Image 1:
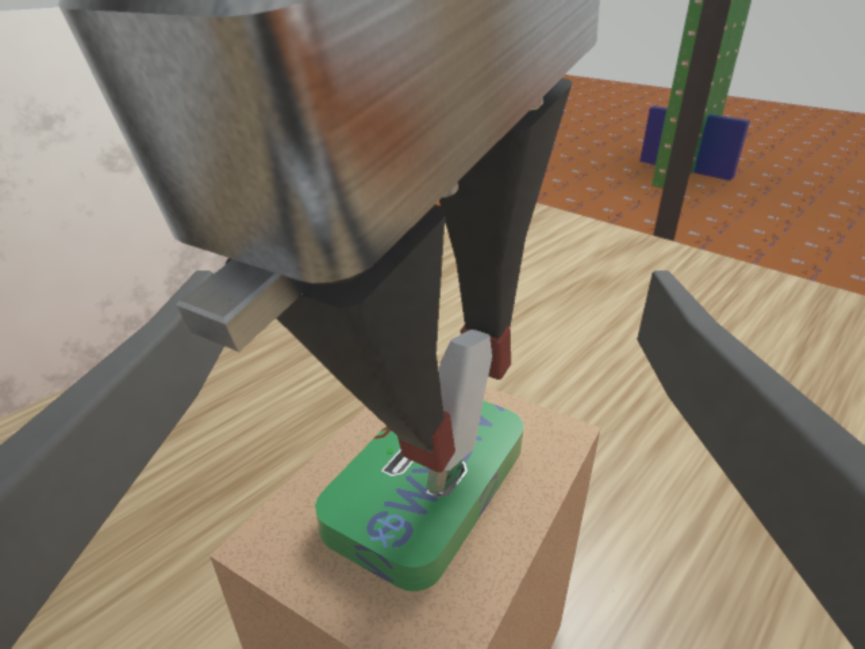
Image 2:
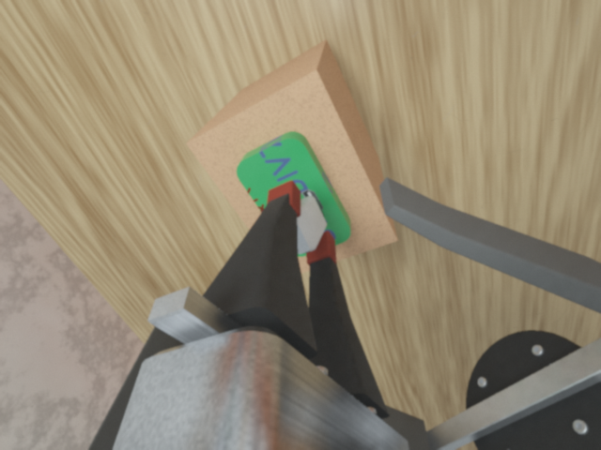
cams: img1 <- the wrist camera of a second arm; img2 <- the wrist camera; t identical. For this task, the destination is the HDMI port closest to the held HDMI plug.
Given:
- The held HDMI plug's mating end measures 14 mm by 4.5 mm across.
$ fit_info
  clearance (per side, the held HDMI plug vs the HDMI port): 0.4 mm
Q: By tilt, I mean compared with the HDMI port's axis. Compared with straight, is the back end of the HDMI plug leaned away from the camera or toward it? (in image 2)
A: Toward the camera

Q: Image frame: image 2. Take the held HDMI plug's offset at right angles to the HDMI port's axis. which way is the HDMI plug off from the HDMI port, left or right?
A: right

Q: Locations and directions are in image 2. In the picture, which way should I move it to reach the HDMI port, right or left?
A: left

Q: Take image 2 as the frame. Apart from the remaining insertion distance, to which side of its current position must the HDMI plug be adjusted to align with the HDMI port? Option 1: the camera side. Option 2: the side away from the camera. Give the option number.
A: 1

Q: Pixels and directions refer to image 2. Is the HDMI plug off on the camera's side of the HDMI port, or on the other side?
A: the other side

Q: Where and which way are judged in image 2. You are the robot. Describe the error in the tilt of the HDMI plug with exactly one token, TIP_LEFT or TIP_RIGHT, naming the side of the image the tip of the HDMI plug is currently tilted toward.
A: TIP_RIGHT

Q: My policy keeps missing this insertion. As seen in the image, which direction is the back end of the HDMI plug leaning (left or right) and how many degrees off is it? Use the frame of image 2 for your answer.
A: Left, 8.8 degrees

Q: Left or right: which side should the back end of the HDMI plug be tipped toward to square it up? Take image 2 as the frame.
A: Right
